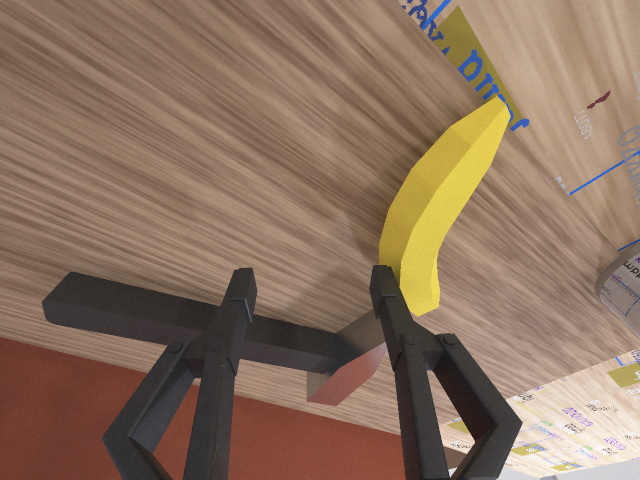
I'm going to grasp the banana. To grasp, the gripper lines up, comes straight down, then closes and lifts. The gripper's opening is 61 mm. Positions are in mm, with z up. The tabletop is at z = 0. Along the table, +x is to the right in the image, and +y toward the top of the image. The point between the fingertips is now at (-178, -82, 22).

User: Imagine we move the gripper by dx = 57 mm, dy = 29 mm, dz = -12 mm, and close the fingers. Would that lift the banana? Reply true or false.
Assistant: true

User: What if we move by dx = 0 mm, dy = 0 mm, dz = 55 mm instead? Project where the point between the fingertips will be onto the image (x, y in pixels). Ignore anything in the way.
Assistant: (315, 387)

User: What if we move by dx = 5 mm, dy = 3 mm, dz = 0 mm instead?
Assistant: (323, 274)
